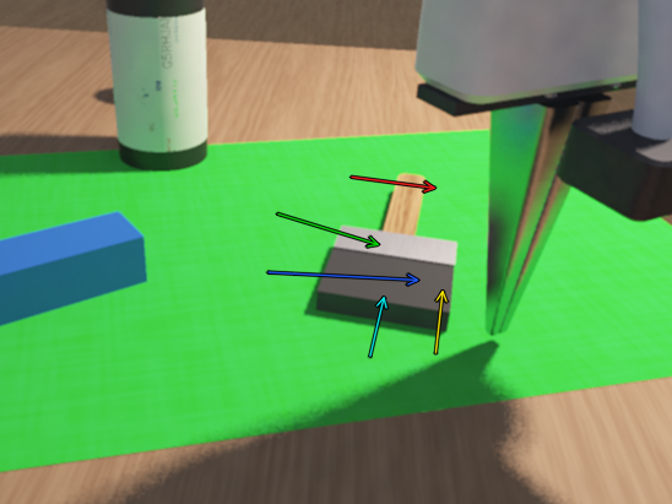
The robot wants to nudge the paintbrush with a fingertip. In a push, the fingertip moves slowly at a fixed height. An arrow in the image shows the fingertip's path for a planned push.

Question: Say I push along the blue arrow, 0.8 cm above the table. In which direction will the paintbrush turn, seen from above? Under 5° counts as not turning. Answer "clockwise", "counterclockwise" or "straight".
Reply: counterclockwise
